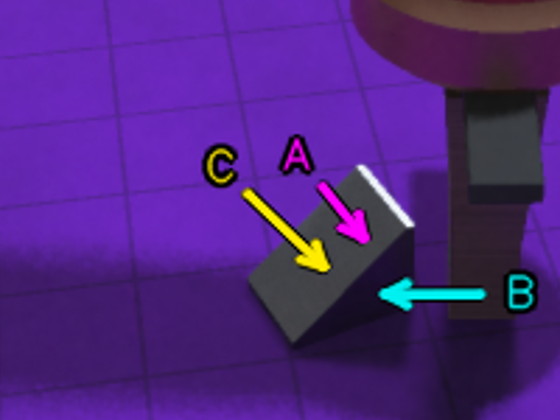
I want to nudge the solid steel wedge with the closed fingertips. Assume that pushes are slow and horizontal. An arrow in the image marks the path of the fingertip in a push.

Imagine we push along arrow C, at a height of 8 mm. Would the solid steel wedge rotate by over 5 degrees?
Yes.
